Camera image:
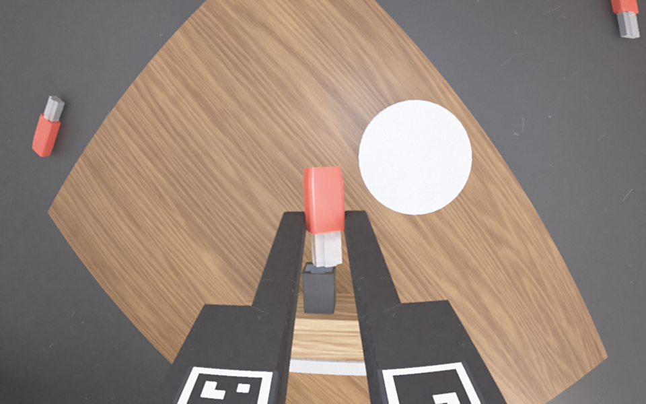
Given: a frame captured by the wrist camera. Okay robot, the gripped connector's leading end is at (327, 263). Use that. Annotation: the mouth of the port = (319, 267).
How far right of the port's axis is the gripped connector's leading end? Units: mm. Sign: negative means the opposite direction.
+4
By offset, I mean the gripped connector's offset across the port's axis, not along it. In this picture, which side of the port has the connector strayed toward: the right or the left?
It has strayed toward the right.
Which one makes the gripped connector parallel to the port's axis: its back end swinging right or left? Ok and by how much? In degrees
Right, 1 degree
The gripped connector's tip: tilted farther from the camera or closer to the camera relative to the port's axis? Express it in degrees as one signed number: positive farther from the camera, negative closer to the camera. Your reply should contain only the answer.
-7
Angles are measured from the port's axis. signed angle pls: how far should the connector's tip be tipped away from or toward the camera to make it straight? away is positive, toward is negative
+7°
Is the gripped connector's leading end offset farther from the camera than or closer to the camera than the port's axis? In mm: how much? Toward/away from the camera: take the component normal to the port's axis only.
Closer, 7 mm
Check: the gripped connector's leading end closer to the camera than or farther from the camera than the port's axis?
Closer
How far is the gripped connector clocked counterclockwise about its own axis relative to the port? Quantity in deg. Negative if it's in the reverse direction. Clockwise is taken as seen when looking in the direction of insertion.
+24
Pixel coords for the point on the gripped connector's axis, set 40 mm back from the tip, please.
(322, 173)
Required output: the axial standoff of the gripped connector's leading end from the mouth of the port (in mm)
5 mm
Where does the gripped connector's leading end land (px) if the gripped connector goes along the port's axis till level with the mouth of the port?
(327, 273)
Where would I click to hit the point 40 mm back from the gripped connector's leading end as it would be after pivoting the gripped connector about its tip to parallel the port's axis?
(324, 174)
